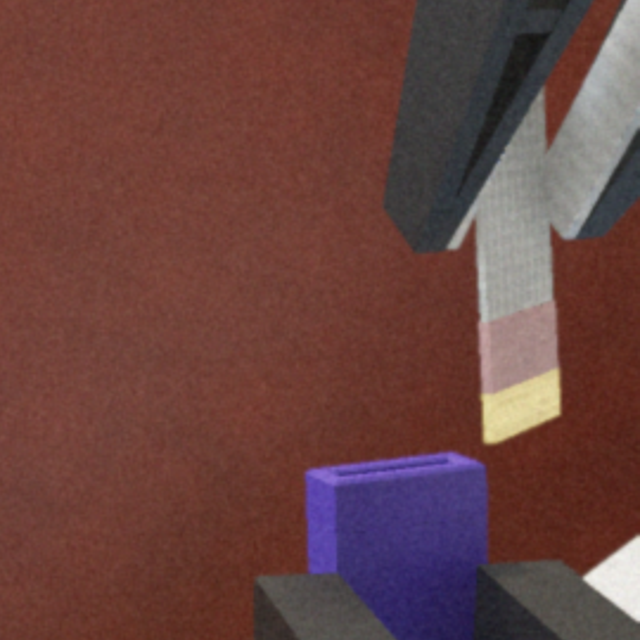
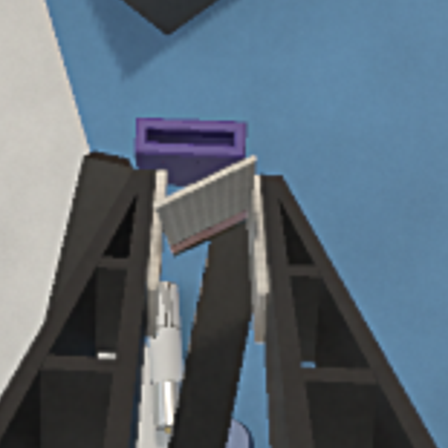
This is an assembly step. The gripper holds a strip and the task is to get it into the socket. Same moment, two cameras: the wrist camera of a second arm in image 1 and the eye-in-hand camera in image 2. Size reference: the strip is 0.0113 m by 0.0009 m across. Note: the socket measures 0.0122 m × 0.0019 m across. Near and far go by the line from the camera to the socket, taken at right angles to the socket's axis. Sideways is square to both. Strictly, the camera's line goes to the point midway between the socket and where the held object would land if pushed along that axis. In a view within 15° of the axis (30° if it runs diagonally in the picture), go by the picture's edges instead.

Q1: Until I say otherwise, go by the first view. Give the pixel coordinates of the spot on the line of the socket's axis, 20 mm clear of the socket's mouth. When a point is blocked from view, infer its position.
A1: [390, 256]
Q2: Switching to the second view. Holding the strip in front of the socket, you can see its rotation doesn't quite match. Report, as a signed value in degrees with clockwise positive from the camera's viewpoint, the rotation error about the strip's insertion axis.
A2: -27 degrees
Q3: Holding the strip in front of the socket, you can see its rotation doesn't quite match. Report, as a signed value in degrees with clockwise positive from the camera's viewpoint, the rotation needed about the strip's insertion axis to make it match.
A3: +27 degrees
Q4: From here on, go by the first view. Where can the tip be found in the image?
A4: [523, 427]
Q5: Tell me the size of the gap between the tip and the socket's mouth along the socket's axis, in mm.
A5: 6.2 mm
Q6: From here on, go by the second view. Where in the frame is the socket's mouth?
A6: [190, 137]
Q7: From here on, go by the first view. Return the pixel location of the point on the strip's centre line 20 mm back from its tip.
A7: [512, 191]
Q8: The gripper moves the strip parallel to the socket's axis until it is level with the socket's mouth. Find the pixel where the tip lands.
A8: [524, 498]
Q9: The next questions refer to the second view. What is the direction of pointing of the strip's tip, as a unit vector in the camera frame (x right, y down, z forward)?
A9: [0.05, 0.38, 0.93]
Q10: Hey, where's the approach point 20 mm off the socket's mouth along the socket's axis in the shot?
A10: [192, 103]
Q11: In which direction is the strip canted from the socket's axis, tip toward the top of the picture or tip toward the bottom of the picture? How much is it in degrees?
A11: 0°
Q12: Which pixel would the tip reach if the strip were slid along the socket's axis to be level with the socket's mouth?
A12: [210, 241]
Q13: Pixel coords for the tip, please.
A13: [211, 235]
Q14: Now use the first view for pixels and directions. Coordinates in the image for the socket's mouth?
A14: [395, 466]
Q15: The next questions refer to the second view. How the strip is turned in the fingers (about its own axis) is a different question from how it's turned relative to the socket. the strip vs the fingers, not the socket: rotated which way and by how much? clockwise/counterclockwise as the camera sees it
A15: counterclockwise, 27°
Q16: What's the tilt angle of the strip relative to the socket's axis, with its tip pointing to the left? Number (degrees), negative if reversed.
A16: -2
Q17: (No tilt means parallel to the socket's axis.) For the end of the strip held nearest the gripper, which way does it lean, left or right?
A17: left
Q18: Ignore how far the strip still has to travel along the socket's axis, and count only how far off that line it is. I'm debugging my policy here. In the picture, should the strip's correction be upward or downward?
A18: Upward
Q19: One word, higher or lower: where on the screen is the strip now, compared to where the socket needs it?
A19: lower
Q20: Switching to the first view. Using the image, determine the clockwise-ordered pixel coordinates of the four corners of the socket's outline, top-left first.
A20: [331, 471], [447, 457], [459, 461], [341, 475]
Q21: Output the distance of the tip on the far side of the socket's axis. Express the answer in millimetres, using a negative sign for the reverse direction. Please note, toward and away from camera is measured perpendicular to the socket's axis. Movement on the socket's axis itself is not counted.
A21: -10.1
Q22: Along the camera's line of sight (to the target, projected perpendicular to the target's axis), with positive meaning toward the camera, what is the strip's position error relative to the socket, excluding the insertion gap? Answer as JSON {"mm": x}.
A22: {"mm": 10.1}
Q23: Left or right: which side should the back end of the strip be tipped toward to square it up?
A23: Right
